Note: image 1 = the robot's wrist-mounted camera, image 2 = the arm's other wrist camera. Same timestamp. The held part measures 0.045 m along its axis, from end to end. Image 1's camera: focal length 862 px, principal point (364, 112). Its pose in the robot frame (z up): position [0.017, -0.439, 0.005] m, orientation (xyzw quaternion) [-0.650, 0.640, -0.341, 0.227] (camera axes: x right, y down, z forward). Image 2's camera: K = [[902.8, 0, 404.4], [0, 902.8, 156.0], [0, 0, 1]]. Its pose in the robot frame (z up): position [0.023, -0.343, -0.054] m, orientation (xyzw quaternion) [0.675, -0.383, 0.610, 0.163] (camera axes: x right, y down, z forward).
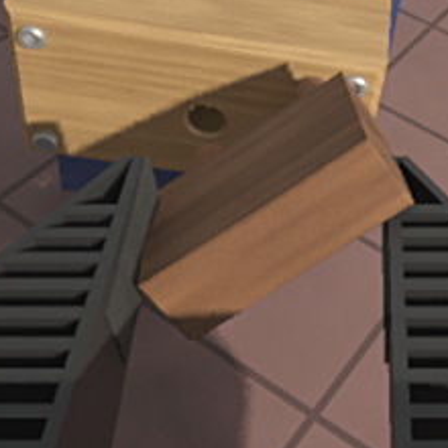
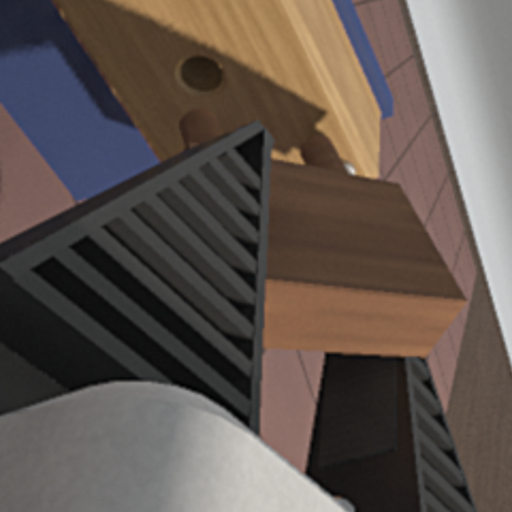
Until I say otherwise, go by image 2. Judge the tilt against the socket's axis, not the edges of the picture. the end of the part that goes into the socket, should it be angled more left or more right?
right

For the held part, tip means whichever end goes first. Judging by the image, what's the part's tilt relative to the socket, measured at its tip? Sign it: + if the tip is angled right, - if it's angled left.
-22°

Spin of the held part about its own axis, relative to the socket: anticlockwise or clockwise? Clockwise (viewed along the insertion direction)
Anticlockwise

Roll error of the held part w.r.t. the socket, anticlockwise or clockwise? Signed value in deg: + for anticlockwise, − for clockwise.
40

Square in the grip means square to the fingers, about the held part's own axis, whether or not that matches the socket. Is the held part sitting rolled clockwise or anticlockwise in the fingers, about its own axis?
Anticlockwise

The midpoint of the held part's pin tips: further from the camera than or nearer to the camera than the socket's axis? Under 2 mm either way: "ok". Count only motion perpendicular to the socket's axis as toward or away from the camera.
Nearer

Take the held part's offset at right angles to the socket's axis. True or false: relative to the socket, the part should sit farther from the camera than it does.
True
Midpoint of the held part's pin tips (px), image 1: (262, 124)
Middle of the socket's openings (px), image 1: (264, 130)
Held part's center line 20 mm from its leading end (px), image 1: (267, 169)
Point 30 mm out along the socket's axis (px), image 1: (240, 244)
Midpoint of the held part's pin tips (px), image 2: (258, 134)
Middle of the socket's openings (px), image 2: (230, 126)
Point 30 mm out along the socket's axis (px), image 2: (202, 242)
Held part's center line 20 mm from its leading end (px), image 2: (291, 208)
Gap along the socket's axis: 0.5 cm
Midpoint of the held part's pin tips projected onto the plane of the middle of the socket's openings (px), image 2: (262, 117)
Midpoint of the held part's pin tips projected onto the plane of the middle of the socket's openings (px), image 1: (265, 106)
